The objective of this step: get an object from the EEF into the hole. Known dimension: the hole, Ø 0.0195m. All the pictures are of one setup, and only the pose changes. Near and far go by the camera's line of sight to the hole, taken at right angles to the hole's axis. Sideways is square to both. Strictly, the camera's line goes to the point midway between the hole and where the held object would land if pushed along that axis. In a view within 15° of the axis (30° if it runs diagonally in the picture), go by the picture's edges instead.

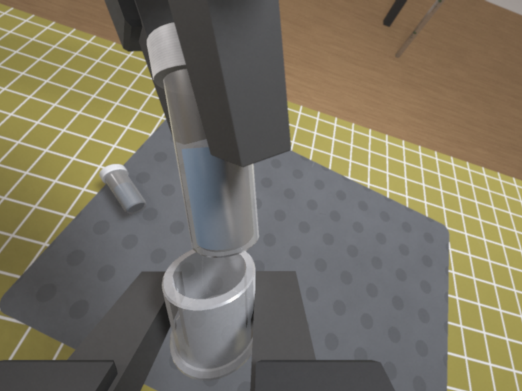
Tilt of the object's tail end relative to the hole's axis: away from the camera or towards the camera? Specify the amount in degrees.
away, 8°

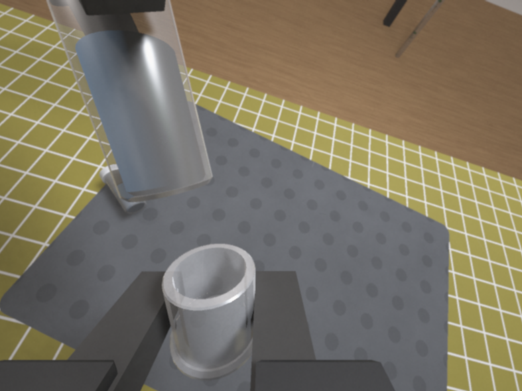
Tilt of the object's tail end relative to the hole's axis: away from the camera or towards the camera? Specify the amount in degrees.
away, 10°
